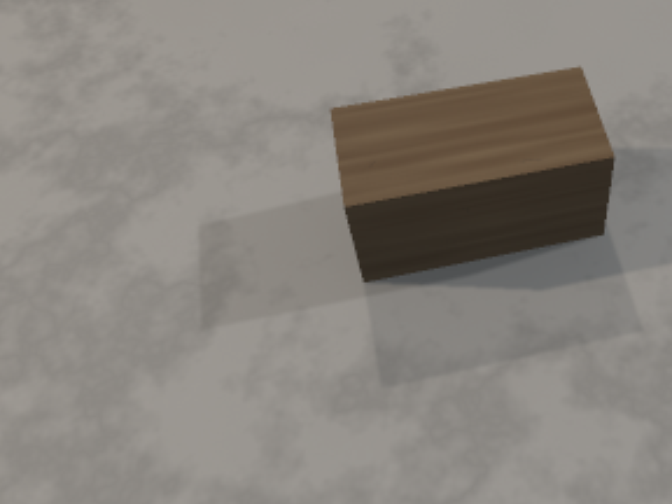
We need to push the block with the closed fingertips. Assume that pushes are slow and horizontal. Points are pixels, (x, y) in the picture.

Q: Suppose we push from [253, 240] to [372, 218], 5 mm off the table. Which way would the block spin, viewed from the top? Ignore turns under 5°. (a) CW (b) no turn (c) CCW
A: b
